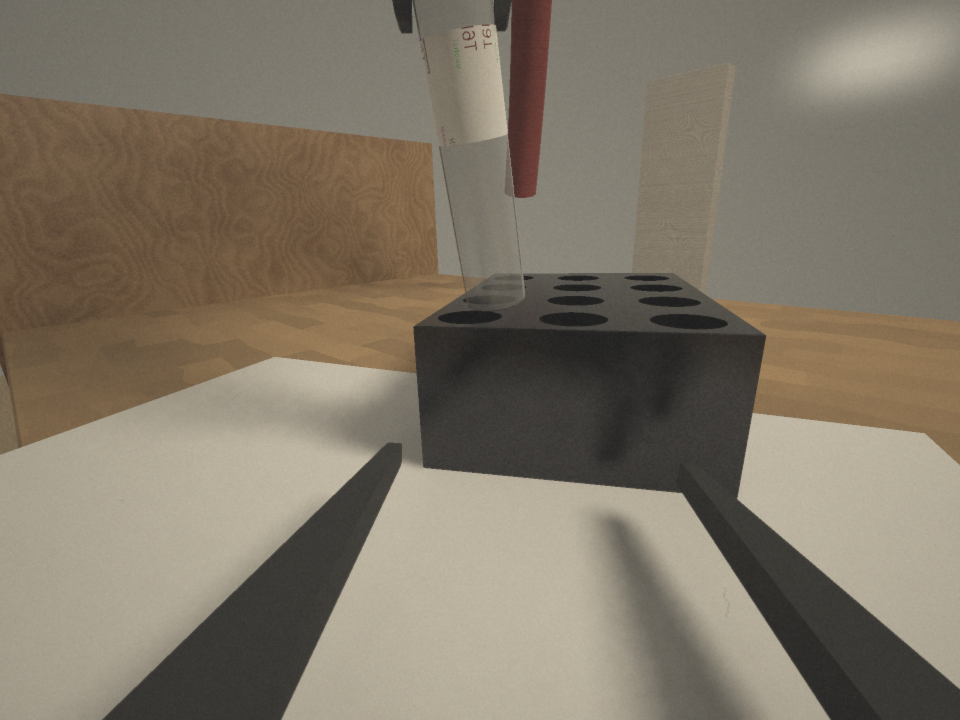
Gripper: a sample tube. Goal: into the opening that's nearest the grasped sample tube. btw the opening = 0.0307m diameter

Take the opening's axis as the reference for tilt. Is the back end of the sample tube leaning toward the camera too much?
Yes

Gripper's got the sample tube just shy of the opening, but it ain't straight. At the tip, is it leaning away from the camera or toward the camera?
Away

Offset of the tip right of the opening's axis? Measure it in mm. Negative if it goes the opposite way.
13

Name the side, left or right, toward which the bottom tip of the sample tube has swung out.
right

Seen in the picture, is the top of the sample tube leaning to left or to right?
left

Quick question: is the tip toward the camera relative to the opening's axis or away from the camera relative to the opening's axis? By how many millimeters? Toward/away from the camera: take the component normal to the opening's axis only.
Hard to tell from this view: probably between 1 mm toward and 9 mm away. A closer look or another angle would help.

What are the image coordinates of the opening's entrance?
(469, 316)

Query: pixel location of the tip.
(496, 300)

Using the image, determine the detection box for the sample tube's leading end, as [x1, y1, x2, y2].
[470, 290, 522, 311]

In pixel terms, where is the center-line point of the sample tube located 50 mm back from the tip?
(480, 190)

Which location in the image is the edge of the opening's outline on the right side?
(502, 316)

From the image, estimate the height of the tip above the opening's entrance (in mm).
7 mm

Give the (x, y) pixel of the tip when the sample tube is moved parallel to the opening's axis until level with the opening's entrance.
(496, 315)
